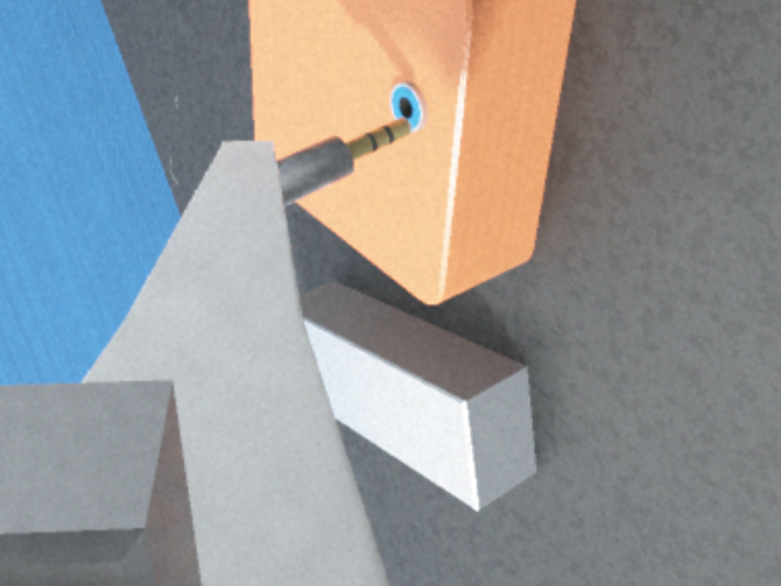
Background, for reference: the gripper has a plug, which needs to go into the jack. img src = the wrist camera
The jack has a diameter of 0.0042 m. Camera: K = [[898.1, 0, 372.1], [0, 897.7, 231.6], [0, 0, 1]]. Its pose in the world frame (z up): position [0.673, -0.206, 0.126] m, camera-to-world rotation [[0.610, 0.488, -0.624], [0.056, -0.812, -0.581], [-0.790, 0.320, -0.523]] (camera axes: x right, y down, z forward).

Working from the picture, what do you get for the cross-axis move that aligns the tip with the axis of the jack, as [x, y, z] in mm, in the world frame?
[-7.0, -1.3, 0.0]
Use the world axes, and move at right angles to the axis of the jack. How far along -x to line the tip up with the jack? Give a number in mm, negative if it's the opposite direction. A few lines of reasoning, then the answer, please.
Move down in the image ≈ -3.1 mm, along [0.58, -0.81, 0.00]
Move farther from the camera ≈ 6.5 mm, along [-0.81, -0.58, 0.00]
x: -3.1 × 0.58 + 6.5 × -0.81 = -7.1 mm
=> 7.1
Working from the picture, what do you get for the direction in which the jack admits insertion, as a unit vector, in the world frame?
[0.00, 0.00, -1.00]
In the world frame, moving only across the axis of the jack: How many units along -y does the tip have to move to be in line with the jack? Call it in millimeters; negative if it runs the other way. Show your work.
Move down in the image ≈ -3.1 mm, along [0.58, -0.81, 0.00]
Move farther from the camera ≈ 6.5 mm, along [-0.81, -0.58, 0.00]
y: -3.1 × -0.81 + 6.5 × -0.58 = -1.3 mm
=> 1.3
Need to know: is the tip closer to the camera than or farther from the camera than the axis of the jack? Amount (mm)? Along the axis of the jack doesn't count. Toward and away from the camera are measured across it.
6.5 mm closer
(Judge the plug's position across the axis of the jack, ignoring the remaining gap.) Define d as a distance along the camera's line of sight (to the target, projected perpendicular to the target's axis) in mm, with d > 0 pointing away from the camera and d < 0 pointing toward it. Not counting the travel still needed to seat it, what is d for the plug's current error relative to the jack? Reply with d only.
-6.5
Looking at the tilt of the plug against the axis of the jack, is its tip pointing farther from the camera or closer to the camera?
Closer
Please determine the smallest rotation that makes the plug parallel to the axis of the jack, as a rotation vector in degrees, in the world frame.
[-7, 1, 0]
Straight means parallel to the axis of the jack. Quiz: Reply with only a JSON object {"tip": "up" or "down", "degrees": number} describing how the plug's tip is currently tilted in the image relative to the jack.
{"tip": "up", "degrees": 5}
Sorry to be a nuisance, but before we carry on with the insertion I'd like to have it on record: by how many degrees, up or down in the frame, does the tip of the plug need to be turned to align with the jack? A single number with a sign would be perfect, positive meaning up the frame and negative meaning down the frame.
-5°
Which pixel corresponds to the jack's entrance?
[405, 107]
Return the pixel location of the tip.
[407, 125]
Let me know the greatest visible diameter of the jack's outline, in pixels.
23
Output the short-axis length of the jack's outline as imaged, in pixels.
13
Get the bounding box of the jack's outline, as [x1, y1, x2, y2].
[398, 96, 413, 119]
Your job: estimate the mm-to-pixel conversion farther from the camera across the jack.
3.2
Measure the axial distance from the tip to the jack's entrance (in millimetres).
5.6
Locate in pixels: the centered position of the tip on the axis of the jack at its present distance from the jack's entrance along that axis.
[381, 115]
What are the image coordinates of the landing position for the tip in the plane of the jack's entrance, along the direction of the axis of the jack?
[431, 117]
